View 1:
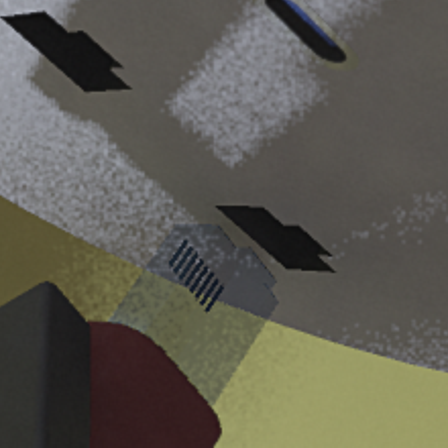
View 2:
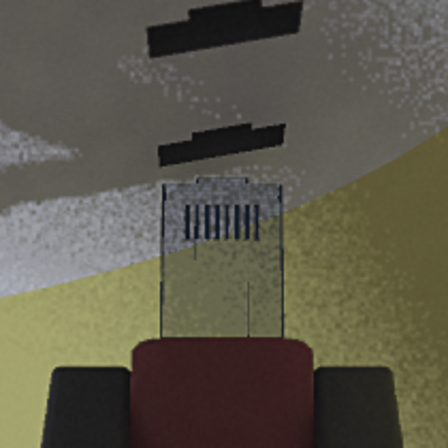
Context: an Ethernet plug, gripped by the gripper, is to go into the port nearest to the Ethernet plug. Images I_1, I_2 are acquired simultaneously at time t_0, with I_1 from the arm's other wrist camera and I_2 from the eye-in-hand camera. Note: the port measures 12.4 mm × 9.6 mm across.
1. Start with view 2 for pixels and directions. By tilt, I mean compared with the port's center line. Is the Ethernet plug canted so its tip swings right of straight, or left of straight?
Right
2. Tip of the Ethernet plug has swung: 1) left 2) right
2
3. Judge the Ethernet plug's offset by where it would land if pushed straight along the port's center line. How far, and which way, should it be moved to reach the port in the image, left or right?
0.8 mm right
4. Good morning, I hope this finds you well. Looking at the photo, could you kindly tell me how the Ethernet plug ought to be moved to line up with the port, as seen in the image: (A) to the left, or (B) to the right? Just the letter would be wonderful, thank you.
B
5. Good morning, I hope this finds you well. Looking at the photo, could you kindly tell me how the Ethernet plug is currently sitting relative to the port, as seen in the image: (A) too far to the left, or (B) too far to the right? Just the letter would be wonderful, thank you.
A
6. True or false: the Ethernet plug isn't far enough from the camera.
False
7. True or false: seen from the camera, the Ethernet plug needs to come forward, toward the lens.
True
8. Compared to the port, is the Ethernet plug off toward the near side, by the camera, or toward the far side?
Toward the far side, 4.8 mm.
